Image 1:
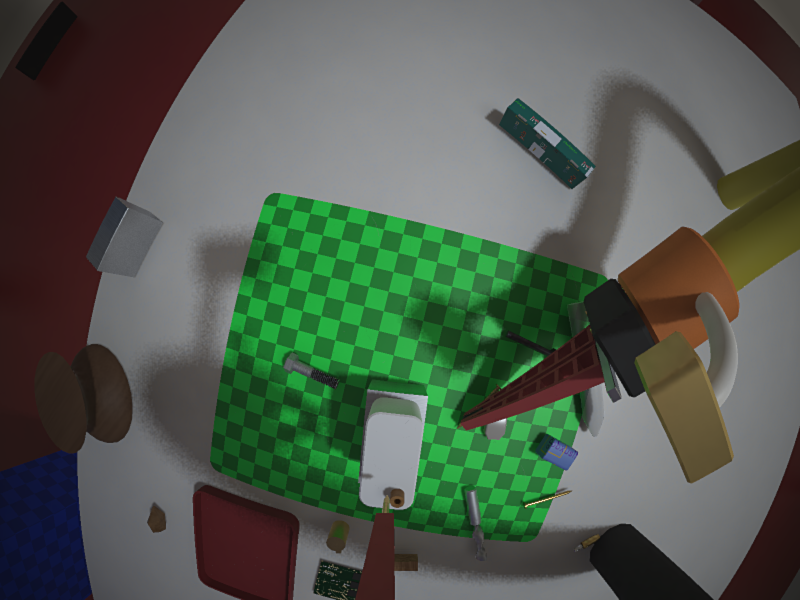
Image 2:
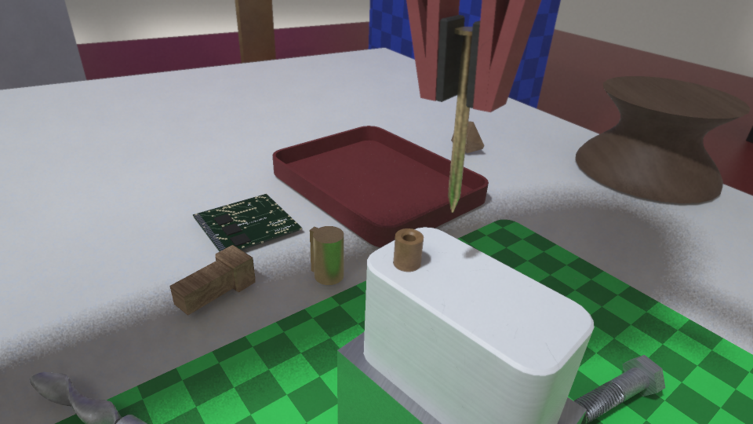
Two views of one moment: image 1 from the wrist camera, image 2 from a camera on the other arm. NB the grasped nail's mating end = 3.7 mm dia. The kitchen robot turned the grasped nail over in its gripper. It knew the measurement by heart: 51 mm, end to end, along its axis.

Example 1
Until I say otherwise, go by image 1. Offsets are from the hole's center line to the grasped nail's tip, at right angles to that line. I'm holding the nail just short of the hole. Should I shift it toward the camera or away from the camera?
I should shift it away from the camera.

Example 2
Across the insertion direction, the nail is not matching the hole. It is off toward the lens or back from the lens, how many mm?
Toward the lens, 10 mm.

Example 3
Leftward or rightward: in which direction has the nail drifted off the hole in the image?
Leftward

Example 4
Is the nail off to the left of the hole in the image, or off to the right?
It's off to the left.

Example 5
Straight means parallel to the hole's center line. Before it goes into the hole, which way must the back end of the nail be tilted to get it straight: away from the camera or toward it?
The back end must be tilted 3° toward the camera.
